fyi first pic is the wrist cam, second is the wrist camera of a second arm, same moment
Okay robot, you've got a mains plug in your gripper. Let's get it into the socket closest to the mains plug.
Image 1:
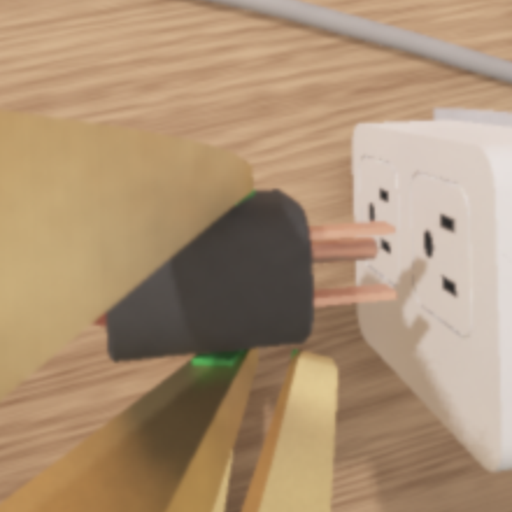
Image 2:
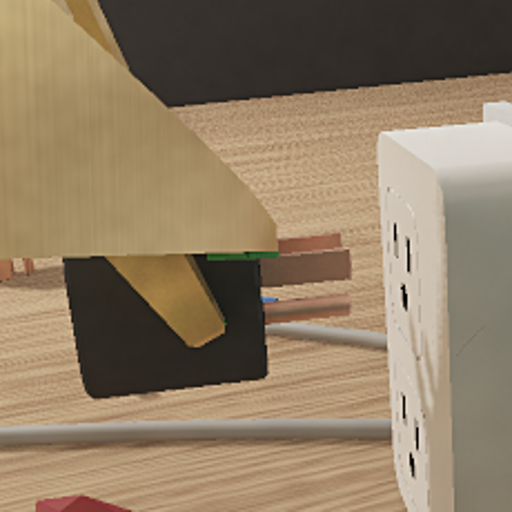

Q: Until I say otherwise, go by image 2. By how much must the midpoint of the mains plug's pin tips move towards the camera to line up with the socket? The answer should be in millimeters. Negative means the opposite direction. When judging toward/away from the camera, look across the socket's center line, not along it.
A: 0.1
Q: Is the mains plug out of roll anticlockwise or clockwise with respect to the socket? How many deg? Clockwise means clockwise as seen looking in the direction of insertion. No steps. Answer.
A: 0 degrees
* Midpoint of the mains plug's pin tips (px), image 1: (383, 253)
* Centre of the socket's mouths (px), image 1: (438, 249)
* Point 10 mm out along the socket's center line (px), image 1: (392, 253)
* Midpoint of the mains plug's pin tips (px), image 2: (348, 277)
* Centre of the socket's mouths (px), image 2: (403, 270)
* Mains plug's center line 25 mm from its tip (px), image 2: (229, 290)
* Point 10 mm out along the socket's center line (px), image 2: (356, 275)
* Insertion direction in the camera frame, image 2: [0.99, -0.11, 0.11]
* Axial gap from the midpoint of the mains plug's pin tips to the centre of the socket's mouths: 11.8 mm
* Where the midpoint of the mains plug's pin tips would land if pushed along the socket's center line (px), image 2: (403, 271)
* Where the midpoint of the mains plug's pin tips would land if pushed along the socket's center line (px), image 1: (438, 249)
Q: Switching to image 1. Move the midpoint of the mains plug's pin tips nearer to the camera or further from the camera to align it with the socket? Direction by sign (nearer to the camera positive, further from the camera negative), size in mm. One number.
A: 0.2
